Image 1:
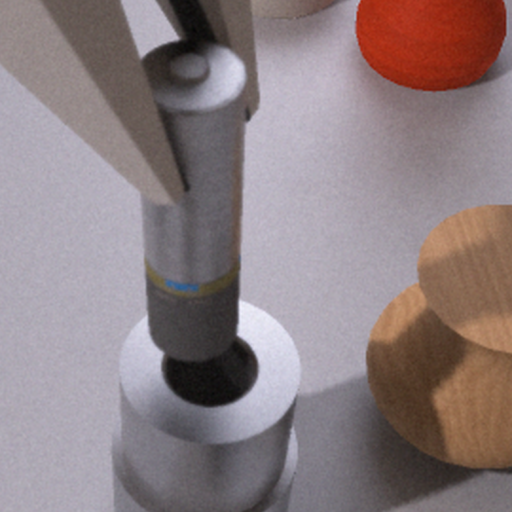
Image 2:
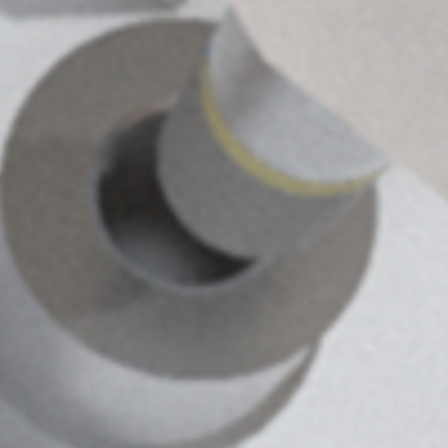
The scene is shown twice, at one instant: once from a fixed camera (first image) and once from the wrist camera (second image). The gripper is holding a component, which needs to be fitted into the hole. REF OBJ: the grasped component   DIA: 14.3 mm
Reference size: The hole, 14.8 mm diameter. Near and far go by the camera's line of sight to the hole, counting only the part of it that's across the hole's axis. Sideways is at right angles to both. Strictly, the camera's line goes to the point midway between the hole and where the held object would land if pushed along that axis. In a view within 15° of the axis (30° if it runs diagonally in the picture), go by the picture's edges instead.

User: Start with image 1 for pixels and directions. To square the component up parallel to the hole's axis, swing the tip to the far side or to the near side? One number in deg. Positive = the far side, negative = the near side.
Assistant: 1

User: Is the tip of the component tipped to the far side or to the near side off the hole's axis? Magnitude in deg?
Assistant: Near side, 1°

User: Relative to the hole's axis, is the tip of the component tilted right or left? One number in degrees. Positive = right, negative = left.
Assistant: 2

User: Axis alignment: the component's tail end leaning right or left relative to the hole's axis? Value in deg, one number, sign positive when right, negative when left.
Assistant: -2

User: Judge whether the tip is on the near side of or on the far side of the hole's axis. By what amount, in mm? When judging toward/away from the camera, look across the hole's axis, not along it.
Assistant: Far side, 0.2 mm

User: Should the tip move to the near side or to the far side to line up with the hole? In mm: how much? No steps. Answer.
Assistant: Near side, 0.2 mm

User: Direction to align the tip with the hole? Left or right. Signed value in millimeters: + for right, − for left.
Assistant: 3.1

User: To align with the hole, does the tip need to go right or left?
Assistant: Right
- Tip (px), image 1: [193, 327]
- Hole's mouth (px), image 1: [210, 366]
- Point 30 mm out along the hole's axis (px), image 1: [218, 246]
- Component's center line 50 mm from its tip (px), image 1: [190, 74]
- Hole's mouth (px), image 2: [191, 193]
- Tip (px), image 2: [254, 164]
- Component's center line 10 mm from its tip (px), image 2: [287, 118]
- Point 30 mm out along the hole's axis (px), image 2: [271, 36]
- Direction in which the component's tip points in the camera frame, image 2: [-0.17, 0.39, 0.90]
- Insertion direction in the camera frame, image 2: [-0.15, 0.43, 0.89]
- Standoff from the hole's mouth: 10.2 mm
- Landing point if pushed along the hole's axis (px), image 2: [227, 208]
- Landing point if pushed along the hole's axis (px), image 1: [191, 364]
